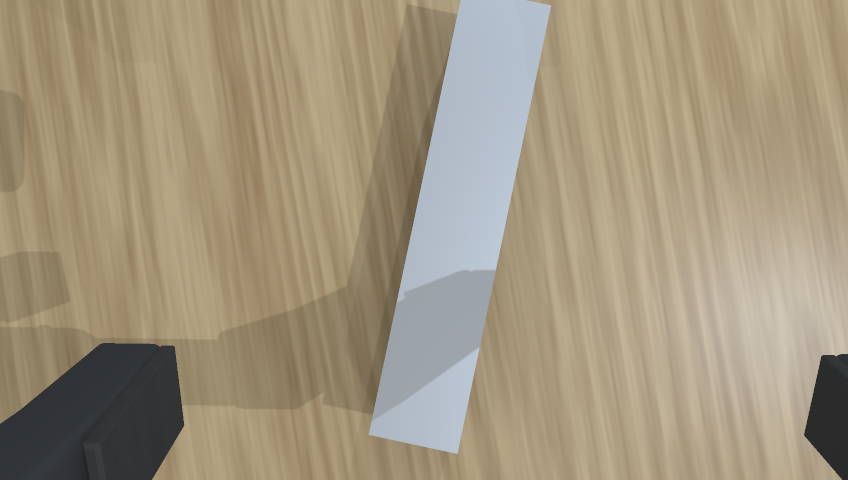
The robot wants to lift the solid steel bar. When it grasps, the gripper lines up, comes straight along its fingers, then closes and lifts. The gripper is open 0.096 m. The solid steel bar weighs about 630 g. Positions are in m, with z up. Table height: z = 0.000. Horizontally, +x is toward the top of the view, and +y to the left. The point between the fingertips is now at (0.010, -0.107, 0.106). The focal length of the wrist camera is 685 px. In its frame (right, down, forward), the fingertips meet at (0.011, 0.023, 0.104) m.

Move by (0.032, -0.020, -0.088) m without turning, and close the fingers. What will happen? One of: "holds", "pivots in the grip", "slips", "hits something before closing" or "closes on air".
holds

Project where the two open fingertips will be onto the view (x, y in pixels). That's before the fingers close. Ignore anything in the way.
(364, 213) and (704, 217)

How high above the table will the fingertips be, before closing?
0.018 m

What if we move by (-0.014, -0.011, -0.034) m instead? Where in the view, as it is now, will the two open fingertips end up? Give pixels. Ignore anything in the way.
(294, 420) and (773, 428)
